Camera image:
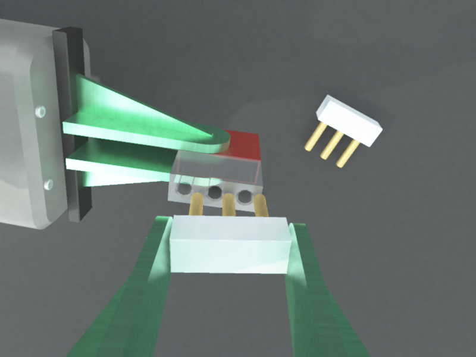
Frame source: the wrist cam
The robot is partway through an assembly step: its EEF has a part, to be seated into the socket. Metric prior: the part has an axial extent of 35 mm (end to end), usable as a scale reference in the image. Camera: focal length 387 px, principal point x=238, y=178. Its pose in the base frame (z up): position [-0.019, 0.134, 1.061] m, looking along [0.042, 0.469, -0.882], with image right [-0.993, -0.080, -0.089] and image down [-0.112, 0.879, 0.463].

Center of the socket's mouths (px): x=214, y=193
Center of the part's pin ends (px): x=228, y=198
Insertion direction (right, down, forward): [0.01, -0.47, 0.88]
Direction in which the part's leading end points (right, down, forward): [-0.04, -0.48, 0.88]
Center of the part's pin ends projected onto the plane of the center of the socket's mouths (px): x=228, y=196
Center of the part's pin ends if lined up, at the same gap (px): x=214, y=195
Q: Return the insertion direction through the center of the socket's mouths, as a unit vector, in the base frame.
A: [0.08, 0.00, -1.00]
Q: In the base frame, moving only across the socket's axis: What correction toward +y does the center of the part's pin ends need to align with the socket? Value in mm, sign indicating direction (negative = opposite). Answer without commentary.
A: -0.7
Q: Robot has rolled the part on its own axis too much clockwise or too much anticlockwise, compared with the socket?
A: anticlockwise
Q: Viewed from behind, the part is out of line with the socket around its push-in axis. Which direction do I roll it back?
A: Clockwise
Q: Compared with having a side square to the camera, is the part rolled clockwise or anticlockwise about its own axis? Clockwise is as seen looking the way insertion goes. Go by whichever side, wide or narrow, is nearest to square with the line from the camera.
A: Clockwise
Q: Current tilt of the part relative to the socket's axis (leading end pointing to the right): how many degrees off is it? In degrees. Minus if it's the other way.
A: -3
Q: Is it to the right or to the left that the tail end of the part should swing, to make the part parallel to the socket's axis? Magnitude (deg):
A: Left, 3°
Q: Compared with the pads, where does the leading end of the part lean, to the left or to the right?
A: Left
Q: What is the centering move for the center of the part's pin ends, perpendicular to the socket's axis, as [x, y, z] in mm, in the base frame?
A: [5.4, -0.7, 0.4]
